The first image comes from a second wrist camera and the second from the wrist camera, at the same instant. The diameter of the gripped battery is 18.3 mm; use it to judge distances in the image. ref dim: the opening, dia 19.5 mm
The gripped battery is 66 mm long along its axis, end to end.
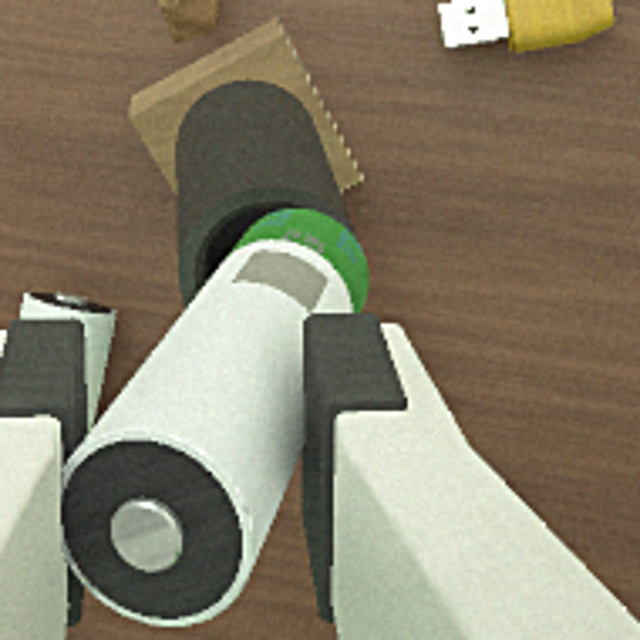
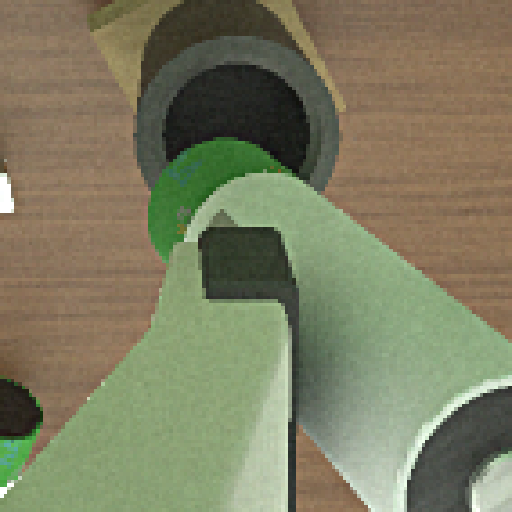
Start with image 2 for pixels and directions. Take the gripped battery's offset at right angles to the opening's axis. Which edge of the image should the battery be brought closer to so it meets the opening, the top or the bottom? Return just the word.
top
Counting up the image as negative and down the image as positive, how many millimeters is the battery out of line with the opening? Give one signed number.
+6.1 mm
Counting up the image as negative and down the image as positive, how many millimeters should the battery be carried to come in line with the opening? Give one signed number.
-6.1 mm
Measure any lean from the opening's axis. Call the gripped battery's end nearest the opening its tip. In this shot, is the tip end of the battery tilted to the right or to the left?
It's tilted to the left.
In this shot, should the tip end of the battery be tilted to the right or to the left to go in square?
It should be tilted to the right.
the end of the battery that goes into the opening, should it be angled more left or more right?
right
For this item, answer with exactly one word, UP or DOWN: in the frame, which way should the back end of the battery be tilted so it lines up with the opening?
UP
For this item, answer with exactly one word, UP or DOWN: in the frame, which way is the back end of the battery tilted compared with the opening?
DOWN
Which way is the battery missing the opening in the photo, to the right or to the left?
It's missing it to the left.
